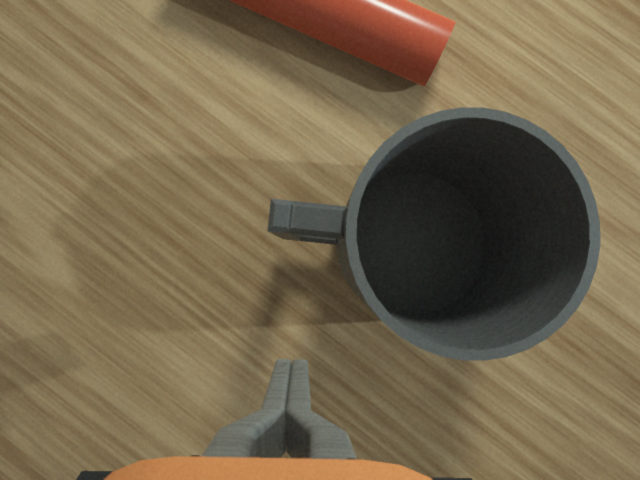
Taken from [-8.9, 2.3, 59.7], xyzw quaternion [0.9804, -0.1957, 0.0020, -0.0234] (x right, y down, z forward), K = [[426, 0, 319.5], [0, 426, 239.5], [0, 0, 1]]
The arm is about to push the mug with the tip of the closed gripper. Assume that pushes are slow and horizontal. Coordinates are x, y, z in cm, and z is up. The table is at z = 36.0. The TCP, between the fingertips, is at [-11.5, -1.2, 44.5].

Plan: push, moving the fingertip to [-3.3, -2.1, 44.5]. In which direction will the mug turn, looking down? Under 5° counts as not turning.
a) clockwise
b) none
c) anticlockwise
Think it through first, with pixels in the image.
The push goes from [291, 380] to [513, 313].
In the image, it goes mostly right.
The center of mass is at [417, 238]. Projected to the push's height, it's at [444, 232].
The push's line passes below the center of mass.
Pushing right, below the center of mass, turns it counterclockwise.
Answer: c

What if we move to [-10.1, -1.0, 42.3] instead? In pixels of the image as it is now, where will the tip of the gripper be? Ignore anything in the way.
[326, 347]

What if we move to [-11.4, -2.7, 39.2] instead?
[313, 378]
